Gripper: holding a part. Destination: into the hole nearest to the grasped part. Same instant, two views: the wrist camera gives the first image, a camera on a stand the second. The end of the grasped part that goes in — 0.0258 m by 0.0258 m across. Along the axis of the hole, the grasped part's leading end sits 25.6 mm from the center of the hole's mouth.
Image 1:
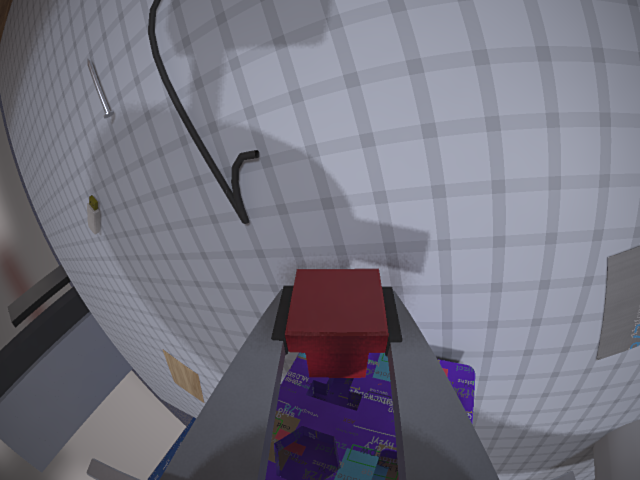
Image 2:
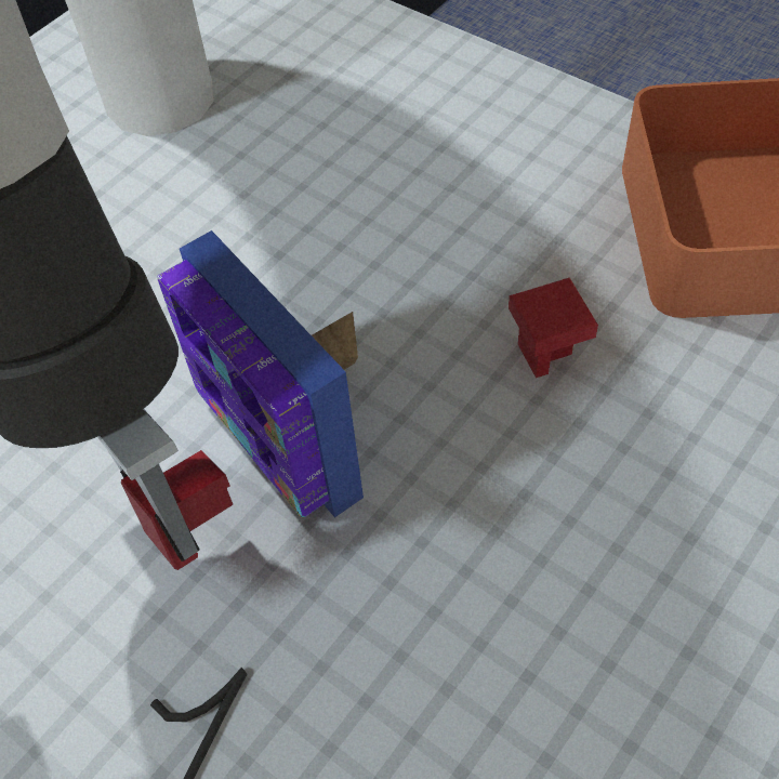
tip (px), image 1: (337, 355)
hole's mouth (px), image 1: (339, 382)
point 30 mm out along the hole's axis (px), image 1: (341, 350)
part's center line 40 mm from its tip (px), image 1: (337, 299)
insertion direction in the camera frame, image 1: [0.03, 0.85, 0.52]
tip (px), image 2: (221, 481)
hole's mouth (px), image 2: (262, 450)
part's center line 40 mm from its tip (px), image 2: (149, 524)
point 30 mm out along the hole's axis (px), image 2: (211, 483)
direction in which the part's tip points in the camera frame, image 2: [0.79, -0.49, 0.36]
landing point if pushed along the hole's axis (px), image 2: (264, 452)
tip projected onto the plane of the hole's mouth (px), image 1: (336, 381)
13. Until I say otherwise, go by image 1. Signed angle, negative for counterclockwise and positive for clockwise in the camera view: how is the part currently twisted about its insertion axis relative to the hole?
-18°
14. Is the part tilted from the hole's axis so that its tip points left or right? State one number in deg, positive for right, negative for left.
1
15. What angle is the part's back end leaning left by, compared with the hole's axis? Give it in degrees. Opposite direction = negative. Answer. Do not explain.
1
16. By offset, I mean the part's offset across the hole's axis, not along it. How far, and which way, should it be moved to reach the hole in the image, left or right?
1.6 mm right
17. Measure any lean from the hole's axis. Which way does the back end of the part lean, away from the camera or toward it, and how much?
Toward the camera, 3 degrees.
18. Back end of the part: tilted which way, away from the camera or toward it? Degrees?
Toward the camera, 3°
